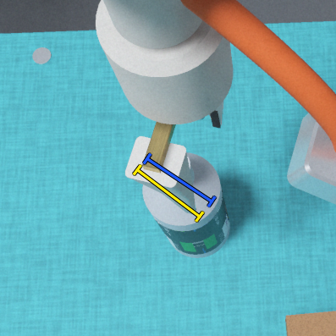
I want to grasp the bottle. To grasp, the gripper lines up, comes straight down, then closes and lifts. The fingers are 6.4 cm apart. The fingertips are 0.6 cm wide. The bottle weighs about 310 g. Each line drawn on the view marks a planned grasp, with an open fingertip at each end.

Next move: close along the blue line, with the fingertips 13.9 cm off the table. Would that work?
Yes
